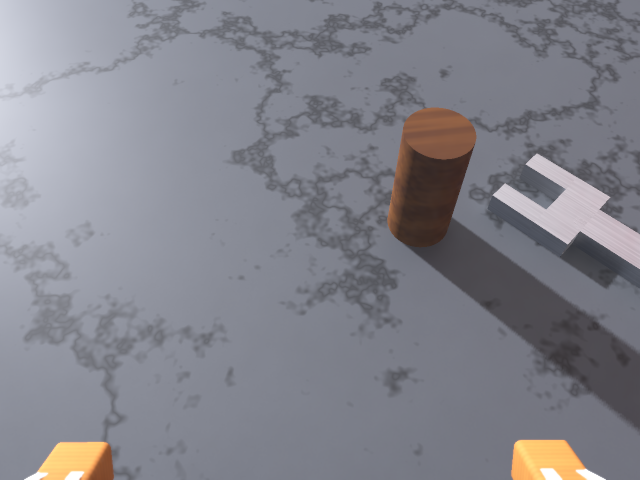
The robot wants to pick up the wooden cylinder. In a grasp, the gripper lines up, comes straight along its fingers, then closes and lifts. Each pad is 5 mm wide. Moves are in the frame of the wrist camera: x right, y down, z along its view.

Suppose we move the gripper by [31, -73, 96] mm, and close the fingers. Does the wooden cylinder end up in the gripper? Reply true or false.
true
